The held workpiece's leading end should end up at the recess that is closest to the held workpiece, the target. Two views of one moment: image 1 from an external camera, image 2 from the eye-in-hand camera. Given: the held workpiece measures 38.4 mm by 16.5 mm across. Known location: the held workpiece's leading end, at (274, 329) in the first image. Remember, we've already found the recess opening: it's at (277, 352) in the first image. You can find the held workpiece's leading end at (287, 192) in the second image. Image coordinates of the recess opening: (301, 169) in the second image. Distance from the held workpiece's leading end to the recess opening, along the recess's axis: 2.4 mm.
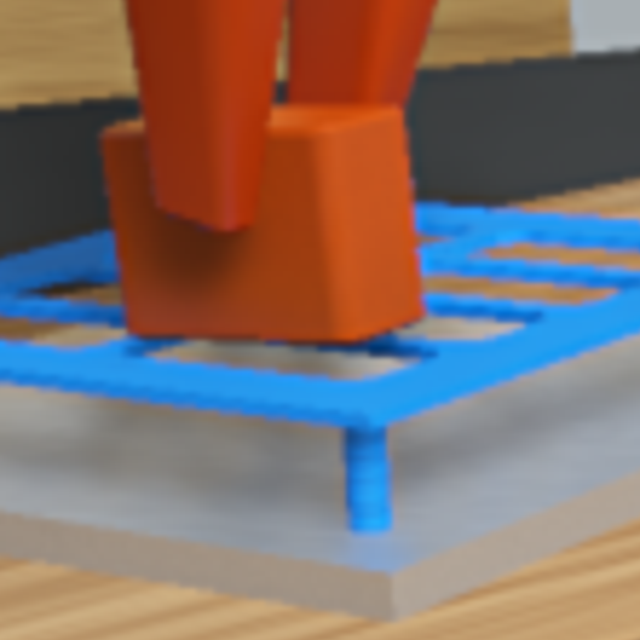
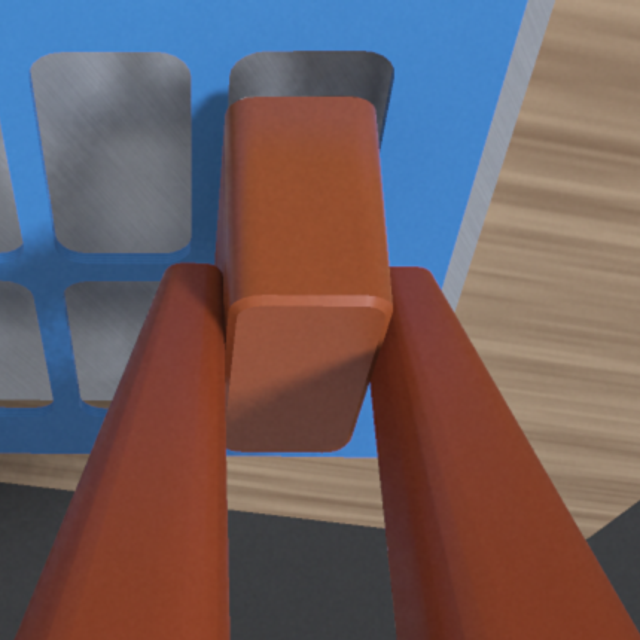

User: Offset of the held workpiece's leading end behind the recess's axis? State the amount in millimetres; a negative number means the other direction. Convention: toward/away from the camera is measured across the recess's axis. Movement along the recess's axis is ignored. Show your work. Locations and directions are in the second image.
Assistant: The second image: leading end at (287, 192), recess at (301, 169)
The first image: leading end at (274, 329), recess at (277, 352)
Let g be the gap along the axis, d the offset away from the second image's camera, and s the offset to the right in the second image
s ≈ -1.7 mm
In the second image it looks 2.7 mm out along the axis: 0.78 g + 0.63 d = 2.7
In the first image it looks -0.1 mm across the axis (right is positive): -0.82 d - 0.58 s = -0.1
Solving: g = 2.4 mm, d = 1.3 mm
Answer: +1.3
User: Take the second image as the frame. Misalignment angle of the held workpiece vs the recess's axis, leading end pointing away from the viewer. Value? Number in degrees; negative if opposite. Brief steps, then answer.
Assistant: If it were straight, the held workpiece would be seen about 52° from end-on
It's seen about 56° from end-on
Its rear end leans 56 - 52 = 4° away from the viewer, so its leading end points toward the viewer
Answer: -4
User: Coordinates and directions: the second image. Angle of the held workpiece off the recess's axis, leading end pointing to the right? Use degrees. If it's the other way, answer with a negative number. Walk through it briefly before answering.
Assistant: Leading end at (287, 192)
20 mm back along its center line: (294, 338)
If it were straight, that would be at (292, 333)
The difference has a component of 1.2 px to the right
At about 8.88 px/mm, that's 1.2 / 8.88 = 0.1 mm
Its rear end leans asin(0.1 / 20) = 0° that way
Answer: 0
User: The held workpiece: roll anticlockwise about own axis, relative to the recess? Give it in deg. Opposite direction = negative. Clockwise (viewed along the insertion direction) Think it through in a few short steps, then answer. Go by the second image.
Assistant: Across its leading end, its midline runs from (225, 192) to (349, 193)
Matched to the recess, that would run from (225, 193) to (349, 192)
So it's rolled about 1° clockwise
Answer: -1
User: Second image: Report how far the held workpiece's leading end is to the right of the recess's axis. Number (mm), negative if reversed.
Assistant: -1.7
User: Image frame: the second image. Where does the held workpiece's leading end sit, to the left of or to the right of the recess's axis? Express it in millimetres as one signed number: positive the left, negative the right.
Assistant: +1.7
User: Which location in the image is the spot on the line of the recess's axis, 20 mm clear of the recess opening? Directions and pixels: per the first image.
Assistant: (265, 190)
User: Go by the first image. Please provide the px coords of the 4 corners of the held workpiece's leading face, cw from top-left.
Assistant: (125, 338), (204, 313), (428, 320), (350, 347)
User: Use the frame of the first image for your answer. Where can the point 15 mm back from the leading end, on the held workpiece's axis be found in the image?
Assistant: (259, 209)
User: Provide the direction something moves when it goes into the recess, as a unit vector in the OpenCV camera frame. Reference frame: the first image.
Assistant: [0.07, 0.97, 0.24]
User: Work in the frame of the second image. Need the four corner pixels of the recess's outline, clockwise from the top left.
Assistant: (230, 51), (399, 50), (358, 264), (222, 264)
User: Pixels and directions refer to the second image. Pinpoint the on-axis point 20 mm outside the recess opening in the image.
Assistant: (307, 308)
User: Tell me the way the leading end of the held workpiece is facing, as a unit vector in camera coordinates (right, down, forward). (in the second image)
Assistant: [0.02, -0.89, 0.46]
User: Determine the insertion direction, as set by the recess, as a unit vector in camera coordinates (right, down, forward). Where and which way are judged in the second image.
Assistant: [0.04, -0.86, 0.51]
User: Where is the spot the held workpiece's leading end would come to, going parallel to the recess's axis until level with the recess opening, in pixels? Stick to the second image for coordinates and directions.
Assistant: (286, 177)
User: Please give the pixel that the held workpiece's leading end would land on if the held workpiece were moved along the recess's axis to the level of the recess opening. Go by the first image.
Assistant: (275, 348)
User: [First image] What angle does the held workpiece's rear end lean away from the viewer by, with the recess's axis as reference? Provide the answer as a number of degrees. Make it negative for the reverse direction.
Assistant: +2
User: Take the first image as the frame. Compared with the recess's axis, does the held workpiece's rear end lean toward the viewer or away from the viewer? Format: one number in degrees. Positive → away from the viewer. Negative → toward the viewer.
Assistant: +2
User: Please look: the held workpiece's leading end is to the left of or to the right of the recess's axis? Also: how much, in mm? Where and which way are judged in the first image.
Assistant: Left, 0.1 mm
